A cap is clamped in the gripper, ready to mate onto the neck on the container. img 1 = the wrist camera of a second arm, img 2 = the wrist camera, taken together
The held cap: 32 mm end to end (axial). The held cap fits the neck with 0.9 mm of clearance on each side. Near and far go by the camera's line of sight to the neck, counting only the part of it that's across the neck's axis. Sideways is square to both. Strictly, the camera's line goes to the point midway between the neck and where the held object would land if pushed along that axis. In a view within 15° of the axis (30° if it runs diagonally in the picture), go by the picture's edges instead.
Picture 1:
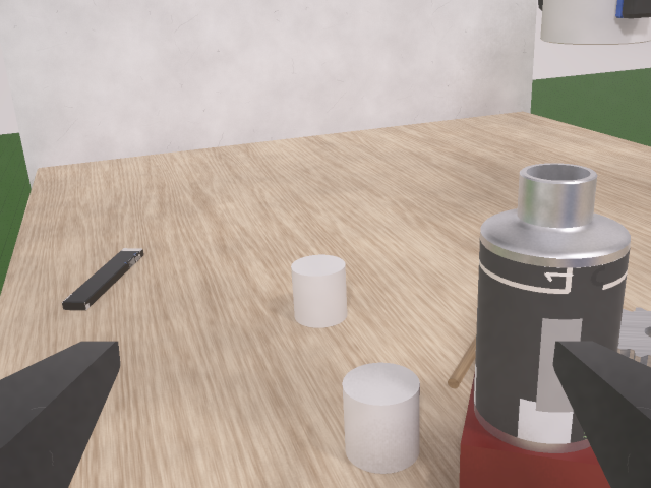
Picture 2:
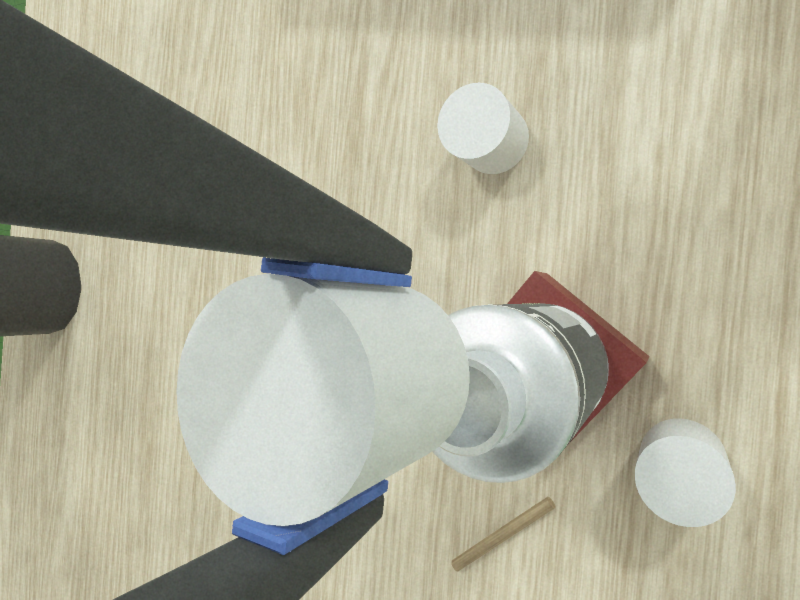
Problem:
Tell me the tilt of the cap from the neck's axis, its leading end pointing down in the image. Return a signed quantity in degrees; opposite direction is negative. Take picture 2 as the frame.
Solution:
1.0

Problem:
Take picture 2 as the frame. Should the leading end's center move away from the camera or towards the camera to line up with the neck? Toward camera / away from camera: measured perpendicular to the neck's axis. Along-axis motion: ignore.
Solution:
Away

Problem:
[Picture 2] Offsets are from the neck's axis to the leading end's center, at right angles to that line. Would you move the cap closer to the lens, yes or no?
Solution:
No

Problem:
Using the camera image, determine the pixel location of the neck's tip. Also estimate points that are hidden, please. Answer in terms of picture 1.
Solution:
x=557, y=172

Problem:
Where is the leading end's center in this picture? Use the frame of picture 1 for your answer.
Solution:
x=595, y=39

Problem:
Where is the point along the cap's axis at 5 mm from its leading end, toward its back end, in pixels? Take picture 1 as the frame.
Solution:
x=597, y=20

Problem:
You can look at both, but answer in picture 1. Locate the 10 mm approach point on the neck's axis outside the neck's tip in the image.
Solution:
x=560, y=142

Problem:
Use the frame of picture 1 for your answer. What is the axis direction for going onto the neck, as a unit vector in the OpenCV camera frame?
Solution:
[0.05, 0.93, 0.36]

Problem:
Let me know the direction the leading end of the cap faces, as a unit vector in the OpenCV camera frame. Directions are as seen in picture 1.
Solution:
[0.04, 0.93, 0.38]

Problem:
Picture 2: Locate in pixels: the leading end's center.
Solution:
x=386, y=372

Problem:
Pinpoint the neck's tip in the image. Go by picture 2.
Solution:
x=461, y=405

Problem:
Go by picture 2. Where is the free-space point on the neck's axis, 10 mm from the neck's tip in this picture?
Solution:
x=446, y=413

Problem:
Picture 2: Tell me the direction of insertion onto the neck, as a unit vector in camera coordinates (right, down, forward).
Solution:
[0.44, 0.02, 0.90]

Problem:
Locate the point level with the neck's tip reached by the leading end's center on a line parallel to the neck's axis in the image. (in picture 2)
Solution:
x=467, y=352

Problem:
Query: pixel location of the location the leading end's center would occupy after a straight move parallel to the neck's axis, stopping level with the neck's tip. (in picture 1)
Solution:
x=582, y=182
